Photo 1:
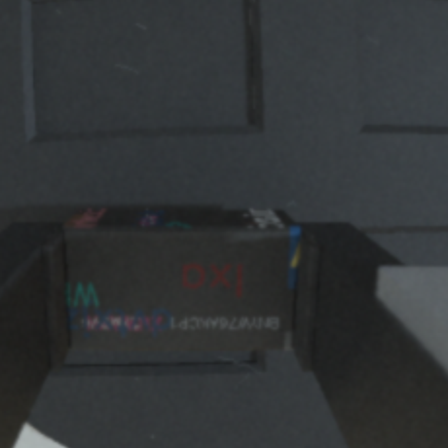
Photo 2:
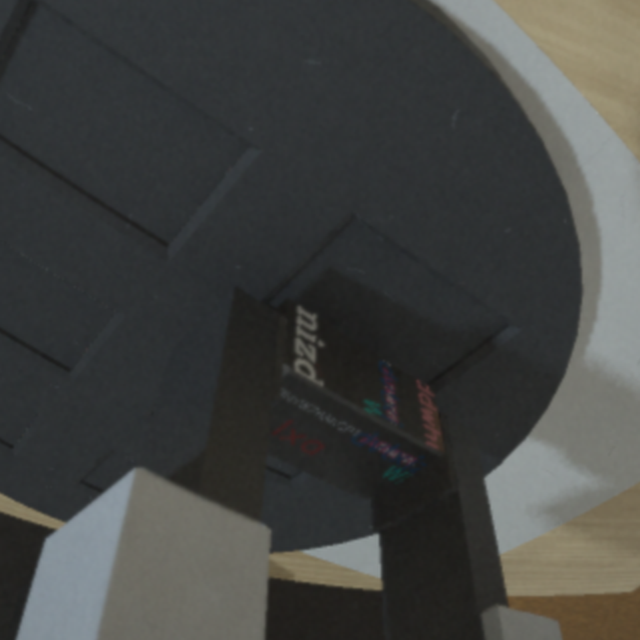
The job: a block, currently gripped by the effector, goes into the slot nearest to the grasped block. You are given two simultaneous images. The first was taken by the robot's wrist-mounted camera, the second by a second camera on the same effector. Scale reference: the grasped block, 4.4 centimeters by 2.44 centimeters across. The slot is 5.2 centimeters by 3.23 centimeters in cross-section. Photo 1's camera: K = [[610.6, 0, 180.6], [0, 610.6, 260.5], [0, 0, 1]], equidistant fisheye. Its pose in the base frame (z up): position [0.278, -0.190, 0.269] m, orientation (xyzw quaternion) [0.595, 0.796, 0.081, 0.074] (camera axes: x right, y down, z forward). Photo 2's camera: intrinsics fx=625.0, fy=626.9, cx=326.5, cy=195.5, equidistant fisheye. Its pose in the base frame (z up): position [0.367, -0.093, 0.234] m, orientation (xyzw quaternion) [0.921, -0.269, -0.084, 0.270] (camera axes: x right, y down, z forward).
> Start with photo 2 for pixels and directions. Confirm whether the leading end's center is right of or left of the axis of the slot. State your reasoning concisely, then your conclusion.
Leading end at (329, 374), slot at (391, 322)
Gap along the axis ≈ 11.9 mm
Pushed straight in, it lands at (330, 337)
Its miss has a component of 61.8 px left
Scale that way ≈ 4.17 px/mm
Offset = 61.8 / 4.17 = 14.8 mm
Final answer: Left
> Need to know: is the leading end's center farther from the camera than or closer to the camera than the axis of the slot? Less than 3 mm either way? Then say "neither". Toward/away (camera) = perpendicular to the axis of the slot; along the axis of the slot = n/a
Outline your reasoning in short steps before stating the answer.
Photo 2: leading end at (329, 374), slot at (391, 322)
Photo 1: leading end at (181, 263), slot at (151, 306)
Let g be the gap along the axis, d the offset away from photo 2's camera, and s the offset to the right in photo 2
s ≈ -14.8 mm
In photo 2 it looks 10.6 mm out along the axis: 0.7 g + 0.71 d + 0.05 s = 10.6
In photo 1 it looks 4.2 mm across the axis (right is positive): -0.85 d - 0.53 s = 4.2
Solving: g = 11.9 mm, d = 4.3 mm
Final answer: Farther
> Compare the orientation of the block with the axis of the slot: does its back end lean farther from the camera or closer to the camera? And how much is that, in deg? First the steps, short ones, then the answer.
If it were straight, the block would be seen about 49° from end-on
It's seen about 47° from end-on
Its back end leans 49 - 47 = 2° closer to the camera, so its leading end points farther from the camera
Final answer: 2° closer
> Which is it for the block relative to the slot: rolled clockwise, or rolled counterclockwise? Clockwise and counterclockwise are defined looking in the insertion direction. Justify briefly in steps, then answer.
Across its leading end, its midline runs from (255, 329) to (395, 412)
Matched to the slot, that would run from (253, 331) to (397, 410)
So it's rolled about 2° clockwise
Final answer: Clockwise
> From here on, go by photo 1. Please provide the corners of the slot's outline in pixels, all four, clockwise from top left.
(41, 244), (257, 237), (257, 365), (53, 369)
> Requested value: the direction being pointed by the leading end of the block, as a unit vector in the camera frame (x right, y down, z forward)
[0.00, -0.25, 0.97]
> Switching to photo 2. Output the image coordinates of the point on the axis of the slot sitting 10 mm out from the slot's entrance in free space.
(394, 353)
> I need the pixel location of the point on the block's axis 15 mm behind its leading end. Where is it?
(329, 425)
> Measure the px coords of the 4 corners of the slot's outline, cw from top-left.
(262, 309), (351, 222), (511, 330), (420, 397)
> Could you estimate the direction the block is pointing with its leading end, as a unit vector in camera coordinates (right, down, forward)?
[0.00, -0.51, 0.86]
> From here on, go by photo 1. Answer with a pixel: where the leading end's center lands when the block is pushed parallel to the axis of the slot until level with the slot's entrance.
(182, 252)
